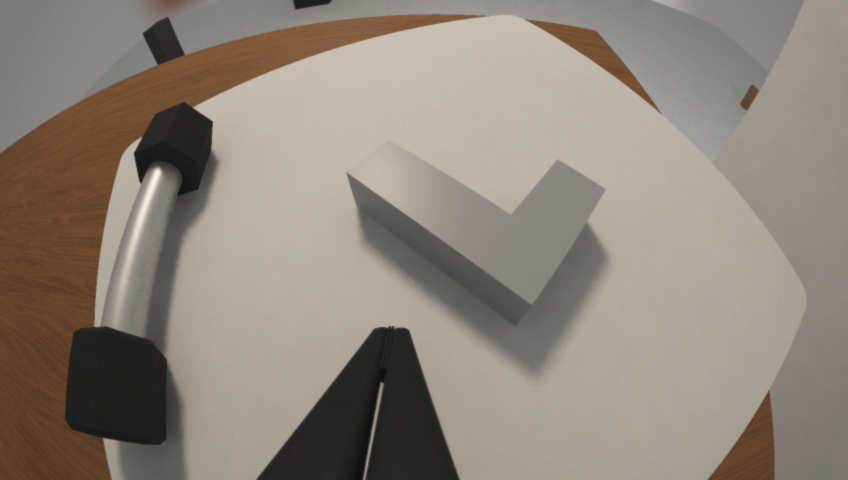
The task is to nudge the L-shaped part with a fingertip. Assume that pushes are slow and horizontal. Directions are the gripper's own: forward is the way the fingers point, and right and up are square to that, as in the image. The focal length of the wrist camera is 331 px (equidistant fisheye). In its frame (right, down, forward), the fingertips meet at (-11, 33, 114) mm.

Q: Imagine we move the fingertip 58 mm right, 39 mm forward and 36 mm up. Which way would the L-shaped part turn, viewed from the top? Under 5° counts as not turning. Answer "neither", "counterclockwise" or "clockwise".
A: counterclockwise

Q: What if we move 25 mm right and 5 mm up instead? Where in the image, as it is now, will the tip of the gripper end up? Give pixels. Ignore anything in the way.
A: (463, 320)

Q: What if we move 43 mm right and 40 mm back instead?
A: (544, 408)

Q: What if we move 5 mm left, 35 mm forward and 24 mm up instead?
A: (386, 239)

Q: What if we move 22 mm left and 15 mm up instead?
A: (325, 294)

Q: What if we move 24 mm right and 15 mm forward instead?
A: (456, 312)

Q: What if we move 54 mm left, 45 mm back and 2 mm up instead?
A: (192, 395)

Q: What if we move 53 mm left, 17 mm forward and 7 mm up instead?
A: (273, 291)
